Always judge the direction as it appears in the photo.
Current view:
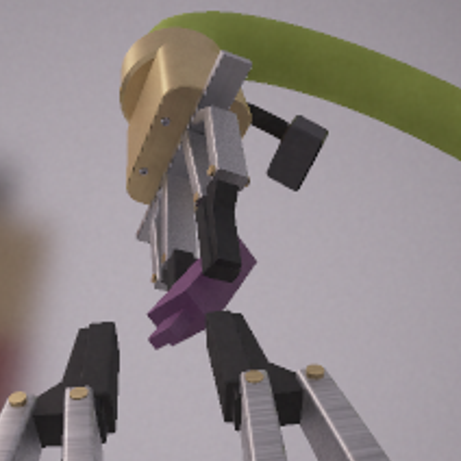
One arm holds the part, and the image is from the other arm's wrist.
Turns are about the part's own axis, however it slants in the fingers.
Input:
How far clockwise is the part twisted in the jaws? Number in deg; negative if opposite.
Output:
21

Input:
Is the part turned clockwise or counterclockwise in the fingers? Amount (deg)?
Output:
clockwise, 21°
